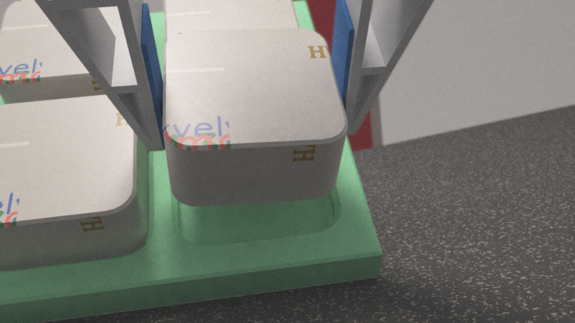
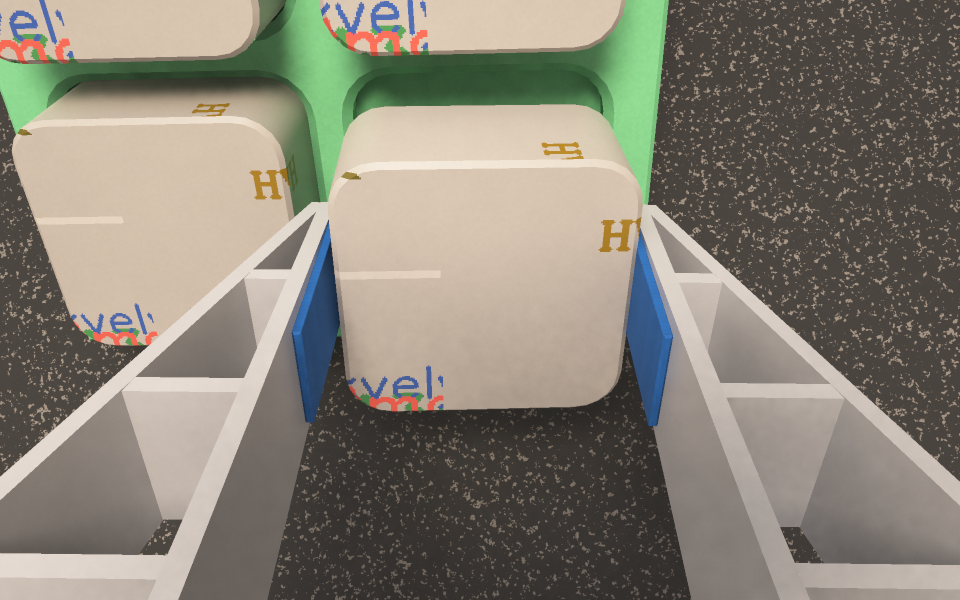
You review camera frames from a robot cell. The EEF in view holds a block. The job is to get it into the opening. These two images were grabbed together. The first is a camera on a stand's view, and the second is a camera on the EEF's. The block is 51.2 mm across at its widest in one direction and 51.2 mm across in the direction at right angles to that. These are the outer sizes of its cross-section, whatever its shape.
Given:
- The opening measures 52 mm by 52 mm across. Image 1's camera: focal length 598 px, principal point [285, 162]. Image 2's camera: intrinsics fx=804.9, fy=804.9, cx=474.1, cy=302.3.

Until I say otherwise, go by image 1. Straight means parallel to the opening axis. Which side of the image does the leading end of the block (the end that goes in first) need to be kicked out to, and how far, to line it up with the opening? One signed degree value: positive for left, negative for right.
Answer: -3°
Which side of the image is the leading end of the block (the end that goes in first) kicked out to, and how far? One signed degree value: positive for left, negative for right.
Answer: 3°
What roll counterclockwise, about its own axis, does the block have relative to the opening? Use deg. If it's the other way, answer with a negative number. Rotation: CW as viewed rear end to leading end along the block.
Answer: -2
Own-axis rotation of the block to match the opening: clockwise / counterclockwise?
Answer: counterclockwise
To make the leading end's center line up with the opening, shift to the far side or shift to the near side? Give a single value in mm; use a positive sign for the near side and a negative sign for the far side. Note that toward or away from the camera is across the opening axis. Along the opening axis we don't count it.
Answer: 0.0
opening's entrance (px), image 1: [251, 172]
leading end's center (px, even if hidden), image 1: [249, 142]
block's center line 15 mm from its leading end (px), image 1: [250, 109]
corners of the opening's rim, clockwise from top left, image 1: [173, 127], [311, 112], [340, 225], [178, 245]
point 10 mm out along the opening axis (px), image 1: [250, 153]
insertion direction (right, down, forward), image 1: [-0.01, 0.65, 0.76]
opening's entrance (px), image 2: [479, 193]
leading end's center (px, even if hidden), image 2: [478, 227]
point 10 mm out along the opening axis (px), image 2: [479, 214]
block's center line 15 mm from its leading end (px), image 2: [482, 265]
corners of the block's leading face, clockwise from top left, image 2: [344, 110], [612, 107], [590, 325], [364, 330]
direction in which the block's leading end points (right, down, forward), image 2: [-0.04, -0.55, 0.83]
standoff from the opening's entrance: 15.7 mm
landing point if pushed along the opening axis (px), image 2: [479, 193]
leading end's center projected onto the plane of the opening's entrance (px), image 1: [251, 172]
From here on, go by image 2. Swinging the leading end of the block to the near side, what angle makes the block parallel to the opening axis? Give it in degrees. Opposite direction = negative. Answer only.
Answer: 0
